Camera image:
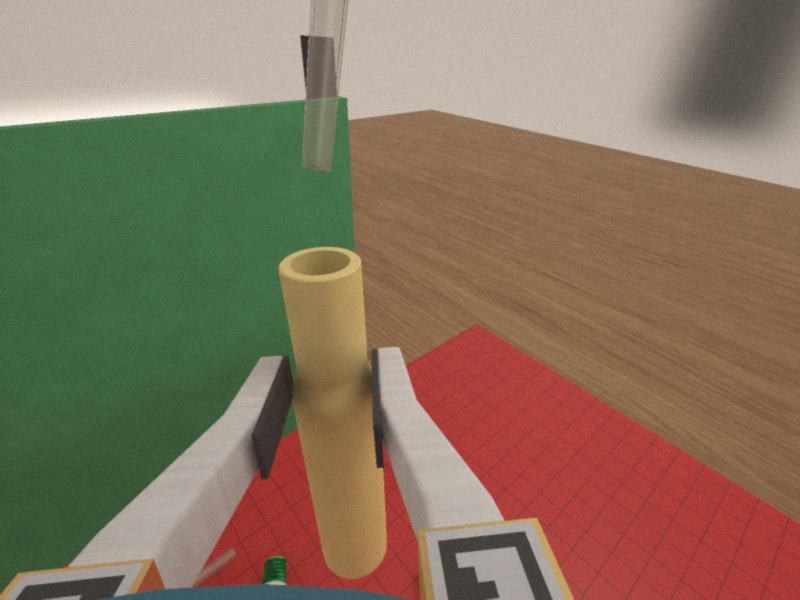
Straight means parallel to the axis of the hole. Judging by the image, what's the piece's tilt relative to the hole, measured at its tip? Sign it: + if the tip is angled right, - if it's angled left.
-12°

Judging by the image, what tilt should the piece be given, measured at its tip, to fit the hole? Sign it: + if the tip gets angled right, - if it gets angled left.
12°

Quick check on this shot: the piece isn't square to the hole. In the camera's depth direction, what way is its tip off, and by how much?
Toward the camera, 17°

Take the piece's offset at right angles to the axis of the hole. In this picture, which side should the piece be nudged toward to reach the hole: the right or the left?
It should be nudged toward the left.

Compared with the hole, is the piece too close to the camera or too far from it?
Too far

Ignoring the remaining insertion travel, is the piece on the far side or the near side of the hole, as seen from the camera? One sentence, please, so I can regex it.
It is on the far side.
